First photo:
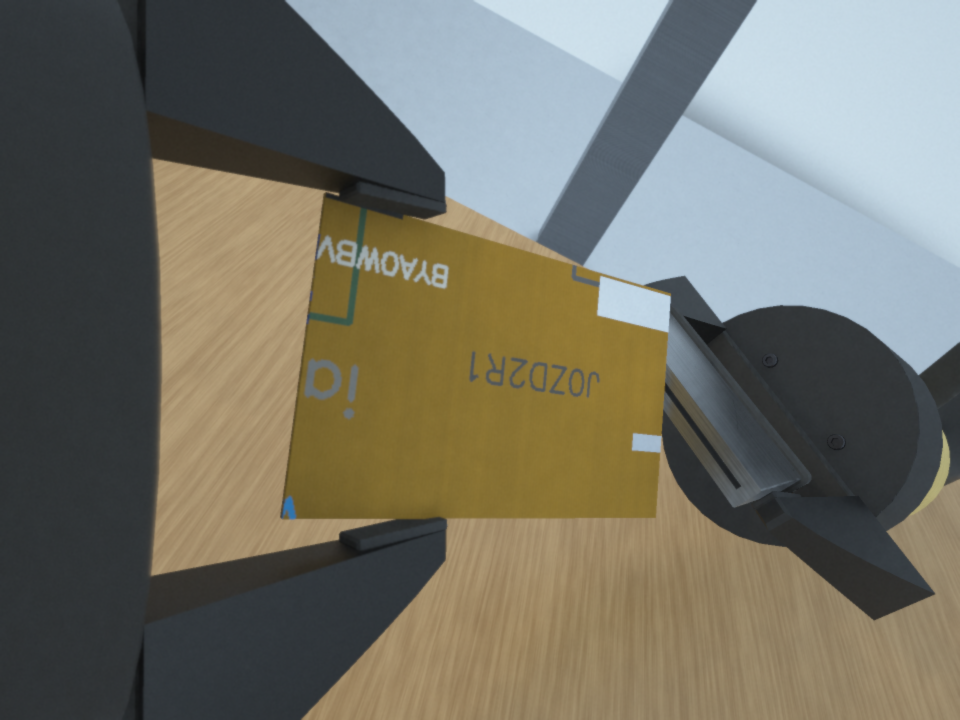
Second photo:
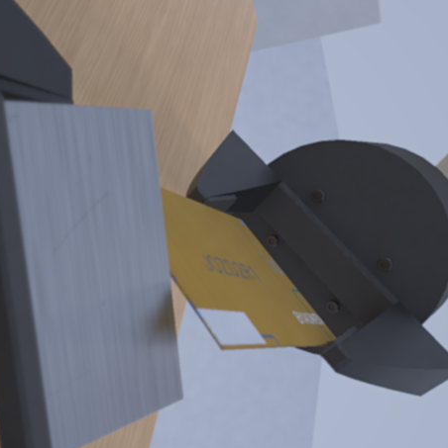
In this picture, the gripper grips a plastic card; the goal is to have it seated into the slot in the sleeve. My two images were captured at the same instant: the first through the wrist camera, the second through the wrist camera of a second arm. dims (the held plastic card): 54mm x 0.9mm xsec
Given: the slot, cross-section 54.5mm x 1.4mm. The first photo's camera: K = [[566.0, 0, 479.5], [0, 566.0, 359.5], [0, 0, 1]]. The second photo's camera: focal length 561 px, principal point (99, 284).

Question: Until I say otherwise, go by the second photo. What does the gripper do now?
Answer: Tilt the plastic card's tail end 12° toward the top of the picture and 12° nearer to the camera, pivoting on its tip. Turn it 39° anticlockwise, as seen from its tail end. Shift the plastic card 2.8 mm toward the bottom of the picture and 2.0 mm nearer to the camera. Then slide it straight in.
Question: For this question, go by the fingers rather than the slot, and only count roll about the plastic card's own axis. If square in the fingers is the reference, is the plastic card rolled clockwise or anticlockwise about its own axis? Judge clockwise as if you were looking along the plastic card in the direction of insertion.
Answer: anticlockwise
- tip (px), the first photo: (662, 403)
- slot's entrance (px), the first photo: (667, 389)
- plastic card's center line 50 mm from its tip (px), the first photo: (488, 377)
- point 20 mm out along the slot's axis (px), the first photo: (628, 386)
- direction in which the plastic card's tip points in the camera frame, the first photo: [0.85, 0.14, 0.51]
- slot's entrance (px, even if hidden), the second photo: (154, 259)
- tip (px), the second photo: (151, 246)
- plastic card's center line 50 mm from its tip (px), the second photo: (244, 268)
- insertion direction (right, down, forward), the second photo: [-0.73, 0.17, -0.66]
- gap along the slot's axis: 2.0 mm
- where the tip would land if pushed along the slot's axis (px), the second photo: (145, 247)
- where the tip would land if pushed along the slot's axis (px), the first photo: (666, 403)
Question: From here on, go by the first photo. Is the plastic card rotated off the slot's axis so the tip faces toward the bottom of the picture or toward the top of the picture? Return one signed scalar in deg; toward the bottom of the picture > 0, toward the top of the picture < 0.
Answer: +3
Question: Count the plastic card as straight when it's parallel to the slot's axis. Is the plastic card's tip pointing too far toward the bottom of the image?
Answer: Yes
